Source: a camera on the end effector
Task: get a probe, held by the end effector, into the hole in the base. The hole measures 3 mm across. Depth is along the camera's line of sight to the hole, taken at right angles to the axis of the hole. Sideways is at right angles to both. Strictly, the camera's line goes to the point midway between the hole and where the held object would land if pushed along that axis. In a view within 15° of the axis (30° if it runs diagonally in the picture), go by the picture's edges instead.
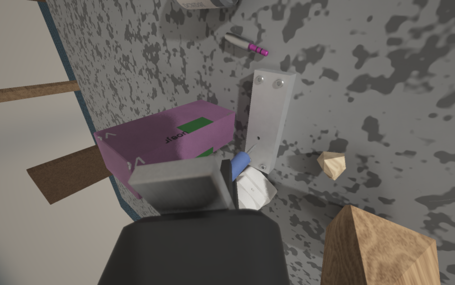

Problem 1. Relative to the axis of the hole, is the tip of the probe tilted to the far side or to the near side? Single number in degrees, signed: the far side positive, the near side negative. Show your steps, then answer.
If it were straight, the probe would be seen about 39° from end-on
It's seen about 56° from end-on
Its rear end leans 56 - 39 = 17° to the far side, so its tip points to the near side
Final answer: -17

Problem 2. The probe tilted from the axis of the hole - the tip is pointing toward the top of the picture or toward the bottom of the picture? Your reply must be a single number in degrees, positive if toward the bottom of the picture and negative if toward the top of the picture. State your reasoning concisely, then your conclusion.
Tip at (257, 143)
20 mm back along its center line: (241, 160)
If it were straight, that would be at (242, 155)
The difference has a component of 3.8 px toward the bottom of the picture
At about 1.46 px/mm, that's 3.8 / 1.46 = 2.6 mm
Its rear end leans asin(2.6 / 20) = 7° that way, so its tip points toward the top of the picture
Final answer: -7

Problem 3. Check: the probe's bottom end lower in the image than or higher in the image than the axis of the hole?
Lower

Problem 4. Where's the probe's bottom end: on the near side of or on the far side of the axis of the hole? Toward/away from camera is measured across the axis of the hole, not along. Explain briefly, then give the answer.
Tip at (257, 143), hole at (258, 138)
Gap along the axis ≈ 7.7 mm
Pushed straight in, it lands at (262, 139)
Its miss has a component of 2.1 px to the near side
Scale that way ≈ 1.02 px/mm
Offset = 2.1 / 1.02 = 2.1 mm
Final answer: Near side
